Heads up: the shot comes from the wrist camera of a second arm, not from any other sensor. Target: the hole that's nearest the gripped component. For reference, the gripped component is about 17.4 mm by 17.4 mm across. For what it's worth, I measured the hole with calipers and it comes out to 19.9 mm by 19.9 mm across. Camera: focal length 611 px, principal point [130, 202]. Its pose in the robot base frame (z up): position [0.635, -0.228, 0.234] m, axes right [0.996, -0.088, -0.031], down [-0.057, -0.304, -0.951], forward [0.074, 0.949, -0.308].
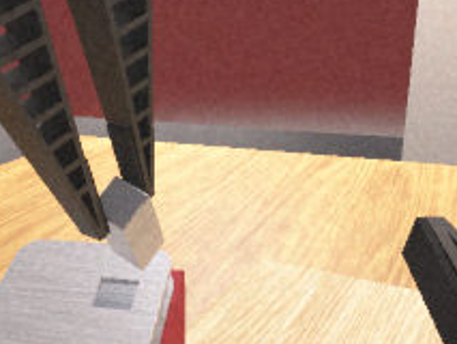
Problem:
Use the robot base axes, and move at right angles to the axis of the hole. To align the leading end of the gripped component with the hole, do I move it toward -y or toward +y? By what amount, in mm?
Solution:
1 mm +y
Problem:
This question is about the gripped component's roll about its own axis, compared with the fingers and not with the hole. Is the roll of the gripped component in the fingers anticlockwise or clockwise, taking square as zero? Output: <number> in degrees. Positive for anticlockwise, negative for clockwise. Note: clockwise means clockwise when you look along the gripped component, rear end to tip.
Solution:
2.1
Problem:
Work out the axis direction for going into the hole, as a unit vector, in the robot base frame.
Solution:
[0.11, 0.30, -0.95]
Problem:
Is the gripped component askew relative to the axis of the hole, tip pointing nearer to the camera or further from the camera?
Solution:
further
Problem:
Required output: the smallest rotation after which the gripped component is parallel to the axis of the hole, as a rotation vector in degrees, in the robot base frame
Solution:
[-27, 8, -1]
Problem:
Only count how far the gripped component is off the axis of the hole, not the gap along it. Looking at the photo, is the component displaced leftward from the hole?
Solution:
No
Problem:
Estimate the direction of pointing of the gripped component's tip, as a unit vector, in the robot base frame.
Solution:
[0.21, 0.69, -0.69]
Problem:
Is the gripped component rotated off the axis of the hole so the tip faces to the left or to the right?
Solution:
right
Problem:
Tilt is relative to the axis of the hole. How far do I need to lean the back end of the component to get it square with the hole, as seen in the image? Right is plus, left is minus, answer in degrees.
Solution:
7.2°
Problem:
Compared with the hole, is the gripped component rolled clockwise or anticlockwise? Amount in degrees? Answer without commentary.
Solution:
28.1 deg clockwise
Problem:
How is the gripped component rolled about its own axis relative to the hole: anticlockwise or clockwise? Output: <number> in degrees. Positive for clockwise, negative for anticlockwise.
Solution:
28.1
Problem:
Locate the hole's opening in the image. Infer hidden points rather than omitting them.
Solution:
[115, 293]
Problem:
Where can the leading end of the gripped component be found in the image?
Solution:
[138, 246]
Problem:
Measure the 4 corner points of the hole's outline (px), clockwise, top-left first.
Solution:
[101, 277], [139, 281], [130, 310], [90, 306]
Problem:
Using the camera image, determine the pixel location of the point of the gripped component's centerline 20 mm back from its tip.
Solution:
[131, 229]
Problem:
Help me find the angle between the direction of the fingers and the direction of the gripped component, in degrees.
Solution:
29.0
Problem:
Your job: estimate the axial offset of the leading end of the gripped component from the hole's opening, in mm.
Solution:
27
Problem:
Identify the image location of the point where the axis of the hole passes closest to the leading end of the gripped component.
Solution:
[107, 251]
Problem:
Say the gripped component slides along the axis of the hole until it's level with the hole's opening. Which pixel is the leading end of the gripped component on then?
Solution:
[144, 289]
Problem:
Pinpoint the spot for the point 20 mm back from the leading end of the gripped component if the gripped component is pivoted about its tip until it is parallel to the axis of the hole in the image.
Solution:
[134, 212]
